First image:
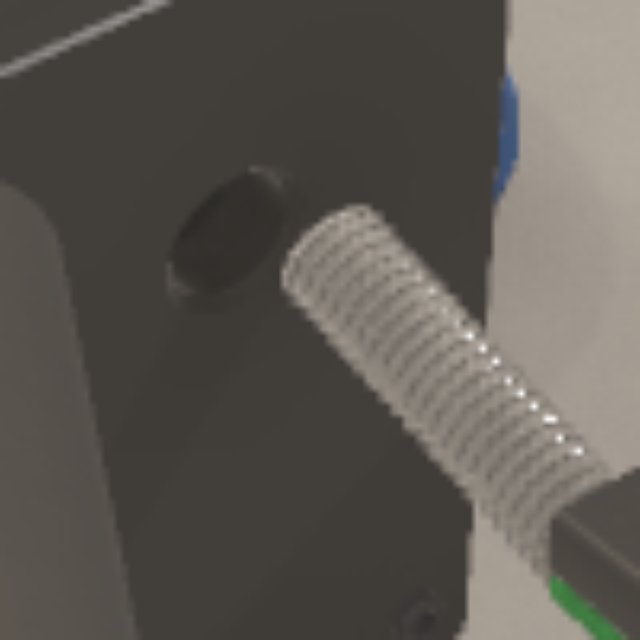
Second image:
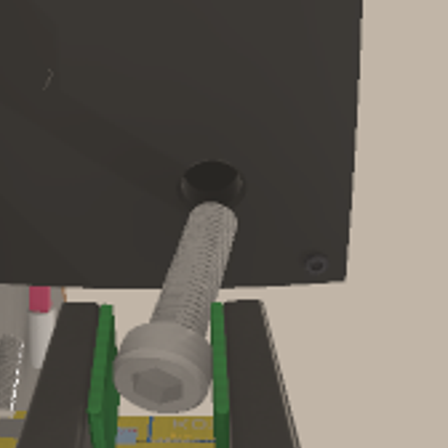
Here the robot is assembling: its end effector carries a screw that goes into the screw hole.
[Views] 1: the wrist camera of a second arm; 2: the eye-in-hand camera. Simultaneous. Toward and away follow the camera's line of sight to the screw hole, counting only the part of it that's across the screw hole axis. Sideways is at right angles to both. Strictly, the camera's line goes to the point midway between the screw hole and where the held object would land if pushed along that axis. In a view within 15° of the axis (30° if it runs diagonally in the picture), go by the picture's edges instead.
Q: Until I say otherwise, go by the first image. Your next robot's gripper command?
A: Swing the screw's rear end 6° toward the top of the picture and 10° nearer to the camera, pivoting on its tip. Shift the screw 3.6 mm toward the bottom of the picture and 2.3 mm nearer to the camera. Then slide it straight in.
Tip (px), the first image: x=326, y=247
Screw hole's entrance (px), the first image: x=236, y=241
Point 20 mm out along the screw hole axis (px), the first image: x=434, y=418
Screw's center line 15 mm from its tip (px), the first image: x=473, y=410
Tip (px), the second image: x=213, y=221
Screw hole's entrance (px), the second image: x=211, y=187
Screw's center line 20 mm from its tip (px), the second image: x=188, y=295
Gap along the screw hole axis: 3.9 mm
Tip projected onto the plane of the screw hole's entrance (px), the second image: x=212, y=208
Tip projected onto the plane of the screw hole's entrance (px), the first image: x=288, y=215
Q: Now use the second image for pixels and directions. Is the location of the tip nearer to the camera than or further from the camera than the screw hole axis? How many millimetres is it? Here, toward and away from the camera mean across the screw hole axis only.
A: 4.3 mm further
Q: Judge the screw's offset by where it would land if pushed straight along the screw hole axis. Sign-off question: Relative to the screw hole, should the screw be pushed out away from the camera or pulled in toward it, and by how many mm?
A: In toward the camera, 4.3 mm
